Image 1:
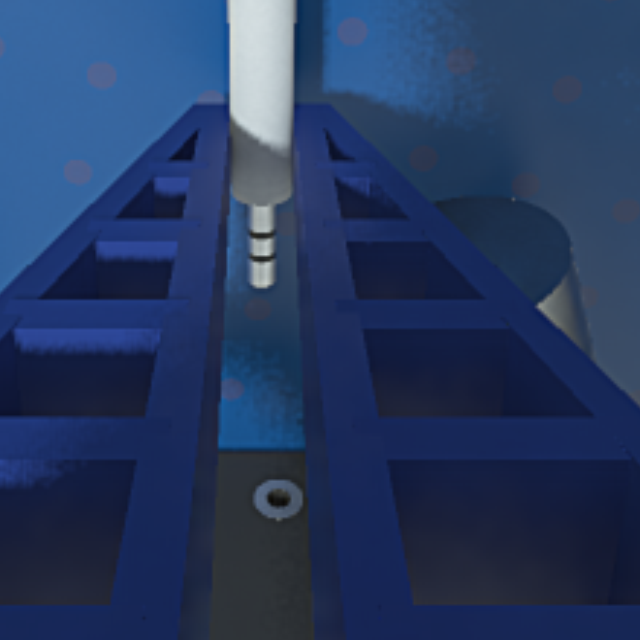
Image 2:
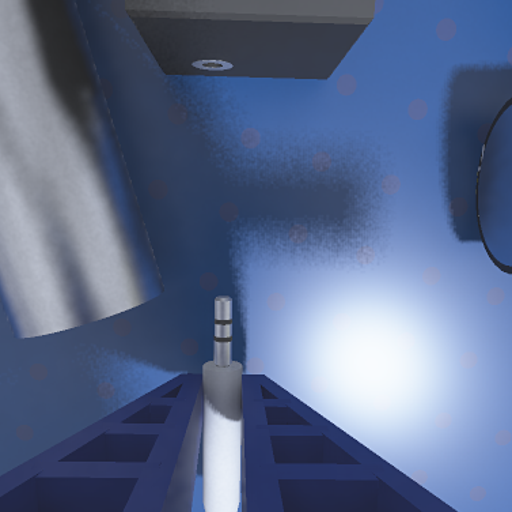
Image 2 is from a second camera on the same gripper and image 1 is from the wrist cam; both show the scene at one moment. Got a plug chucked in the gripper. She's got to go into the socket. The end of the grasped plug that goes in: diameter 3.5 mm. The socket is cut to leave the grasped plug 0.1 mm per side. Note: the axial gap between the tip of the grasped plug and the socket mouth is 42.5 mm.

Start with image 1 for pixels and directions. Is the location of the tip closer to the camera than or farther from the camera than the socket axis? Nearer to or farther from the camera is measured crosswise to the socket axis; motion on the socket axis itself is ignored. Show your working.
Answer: Image 1: tip at [261, 282], socket at [278, 498]
Image 2: tip at [223, 297], socket at [212, 65]
Let g be the gap along the axis, d the offset away from image 1's camera, and s the offset to the right in image 1
s ≈ -2.5 mm
In image 1 it looks 26.0 mm out along the axis: 0.69 g + 0.72 d + 0.01 s = 26.0
In image 2 it looks 40.5 mm out along the axis: 0.98 g + 0.22 d + 0.01 s = 40.5
Solving: g = 42.3 mm, d = -4.4 mm
=> closer

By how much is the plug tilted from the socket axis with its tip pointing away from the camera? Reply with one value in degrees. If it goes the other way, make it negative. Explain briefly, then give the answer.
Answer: If it were straight, the plug would be seen about 55° from end-on
It's seen about 55° from end-on
Its back end leans 55 - 55 = 0°
=> 0
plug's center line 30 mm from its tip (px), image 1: [261, 75]
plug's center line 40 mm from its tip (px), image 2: [221, 482]
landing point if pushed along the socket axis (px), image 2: [225, 59]
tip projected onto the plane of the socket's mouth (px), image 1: [261, 523]

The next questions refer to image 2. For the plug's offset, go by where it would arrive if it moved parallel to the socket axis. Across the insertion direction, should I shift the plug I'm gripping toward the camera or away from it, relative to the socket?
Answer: I should shift it away from the camera.
